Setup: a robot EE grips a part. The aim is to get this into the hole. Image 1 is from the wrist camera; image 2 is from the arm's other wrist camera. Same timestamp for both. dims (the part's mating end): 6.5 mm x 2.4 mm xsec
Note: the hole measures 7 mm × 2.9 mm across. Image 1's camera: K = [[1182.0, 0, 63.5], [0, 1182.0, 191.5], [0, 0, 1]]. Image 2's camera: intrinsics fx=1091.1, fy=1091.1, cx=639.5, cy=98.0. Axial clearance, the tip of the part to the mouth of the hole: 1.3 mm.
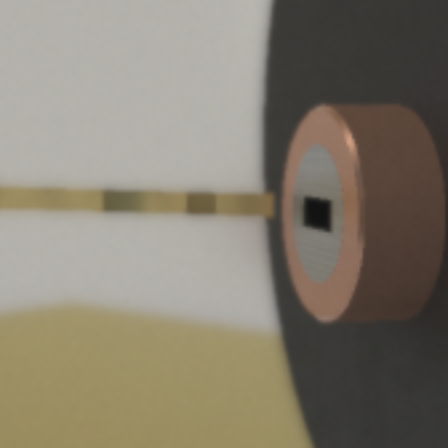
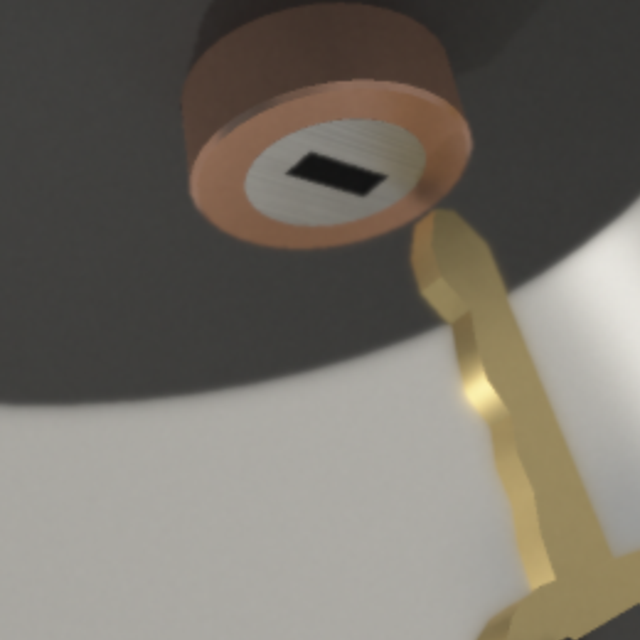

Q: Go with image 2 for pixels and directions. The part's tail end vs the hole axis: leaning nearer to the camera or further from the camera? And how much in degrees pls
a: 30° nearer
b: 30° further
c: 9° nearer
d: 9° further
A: d
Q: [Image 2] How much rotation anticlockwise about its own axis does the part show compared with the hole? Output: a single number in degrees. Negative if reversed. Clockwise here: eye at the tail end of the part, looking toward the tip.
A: 3
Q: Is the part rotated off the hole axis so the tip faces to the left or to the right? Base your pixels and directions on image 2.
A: left
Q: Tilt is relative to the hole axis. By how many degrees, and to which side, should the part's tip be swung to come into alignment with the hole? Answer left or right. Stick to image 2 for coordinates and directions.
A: 6 degrees, right
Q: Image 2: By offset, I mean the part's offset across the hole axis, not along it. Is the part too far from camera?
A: Yes
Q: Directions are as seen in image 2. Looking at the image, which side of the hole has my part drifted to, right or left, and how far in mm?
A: Right, 6.0 mm
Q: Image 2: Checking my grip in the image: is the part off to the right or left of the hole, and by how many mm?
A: Right, 6.0 mm
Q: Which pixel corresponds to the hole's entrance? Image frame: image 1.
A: (317, 213)
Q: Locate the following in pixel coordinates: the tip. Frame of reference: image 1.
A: (271, 205)
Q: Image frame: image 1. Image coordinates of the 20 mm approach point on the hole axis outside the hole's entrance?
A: (98, 216)
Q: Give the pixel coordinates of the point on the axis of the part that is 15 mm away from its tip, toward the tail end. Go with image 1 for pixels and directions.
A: (117, 200)
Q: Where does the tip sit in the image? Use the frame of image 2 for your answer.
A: (434, 217)
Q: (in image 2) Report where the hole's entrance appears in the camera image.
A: (338, 174)
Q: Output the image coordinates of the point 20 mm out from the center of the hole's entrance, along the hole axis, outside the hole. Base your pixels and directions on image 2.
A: (392, 438)
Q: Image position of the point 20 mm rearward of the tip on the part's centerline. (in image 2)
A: (531, 467)
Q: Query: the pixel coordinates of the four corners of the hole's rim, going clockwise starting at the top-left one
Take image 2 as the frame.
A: (283, 173), (309, 150), (389, 175), (364, 197)
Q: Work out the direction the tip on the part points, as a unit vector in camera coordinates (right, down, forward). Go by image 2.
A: [-0.41, -0.82, 0.40]
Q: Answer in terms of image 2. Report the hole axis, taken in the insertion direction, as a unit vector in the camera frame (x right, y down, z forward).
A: [-0.32, -0.76, 0.56]
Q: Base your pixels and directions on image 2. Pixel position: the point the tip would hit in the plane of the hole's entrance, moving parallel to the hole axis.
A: (430, 204)
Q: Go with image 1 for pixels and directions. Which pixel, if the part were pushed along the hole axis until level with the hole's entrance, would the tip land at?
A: (284, 205)
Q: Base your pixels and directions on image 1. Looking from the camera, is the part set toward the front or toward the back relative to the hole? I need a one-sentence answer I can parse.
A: It is set toward the back.
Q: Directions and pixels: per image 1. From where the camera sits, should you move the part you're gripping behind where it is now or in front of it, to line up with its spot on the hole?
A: In front
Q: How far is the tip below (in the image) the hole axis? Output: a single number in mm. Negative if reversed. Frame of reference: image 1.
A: -0.8
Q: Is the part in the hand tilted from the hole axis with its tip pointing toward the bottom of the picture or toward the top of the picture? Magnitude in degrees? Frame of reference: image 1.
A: down, 2°
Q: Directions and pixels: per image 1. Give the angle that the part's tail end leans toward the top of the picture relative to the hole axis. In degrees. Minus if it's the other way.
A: 2
